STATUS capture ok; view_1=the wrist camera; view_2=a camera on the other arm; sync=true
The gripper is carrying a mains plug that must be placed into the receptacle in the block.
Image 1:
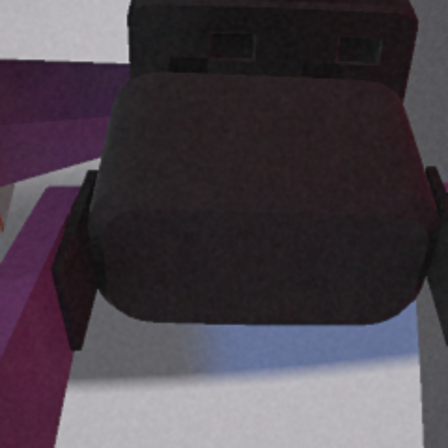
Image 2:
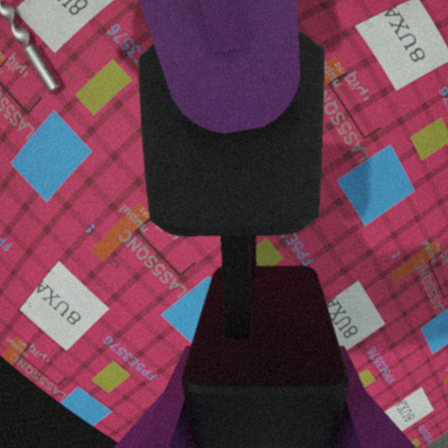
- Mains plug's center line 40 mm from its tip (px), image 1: (263, 242)
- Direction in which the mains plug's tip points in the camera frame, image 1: [-0.05, -0.61, 0.79]
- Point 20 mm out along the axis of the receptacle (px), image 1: (306, 117)
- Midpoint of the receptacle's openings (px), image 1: (296, 48)
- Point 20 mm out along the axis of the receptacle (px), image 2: (238, 213)
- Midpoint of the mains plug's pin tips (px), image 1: (255, 68)
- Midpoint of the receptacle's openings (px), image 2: (240, 300)
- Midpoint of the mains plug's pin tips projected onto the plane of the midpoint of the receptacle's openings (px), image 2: (244, 317)
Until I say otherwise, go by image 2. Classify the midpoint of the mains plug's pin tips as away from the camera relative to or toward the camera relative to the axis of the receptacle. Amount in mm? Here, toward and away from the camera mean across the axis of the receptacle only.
Toward, 7.3 mm
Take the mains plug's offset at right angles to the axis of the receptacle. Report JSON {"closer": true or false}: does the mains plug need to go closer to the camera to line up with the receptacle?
{"closer": false}
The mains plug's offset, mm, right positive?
0.7 mm
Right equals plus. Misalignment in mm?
0.7 mm
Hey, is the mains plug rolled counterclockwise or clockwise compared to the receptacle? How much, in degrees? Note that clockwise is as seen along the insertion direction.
Clockwise, 0.9 degrees
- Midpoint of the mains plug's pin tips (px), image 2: (244, 296)
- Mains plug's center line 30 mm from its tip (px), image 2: (240, 142)
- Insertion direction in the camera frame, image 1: [-0.05, -0.61, 0.79]
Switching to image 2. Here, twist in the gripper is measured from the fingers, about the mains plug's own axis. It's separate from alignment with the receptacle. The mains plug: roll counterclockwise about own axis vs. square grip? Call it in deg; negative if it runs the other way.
-4.4
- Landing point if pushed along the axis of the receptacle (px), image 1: (254, 53)
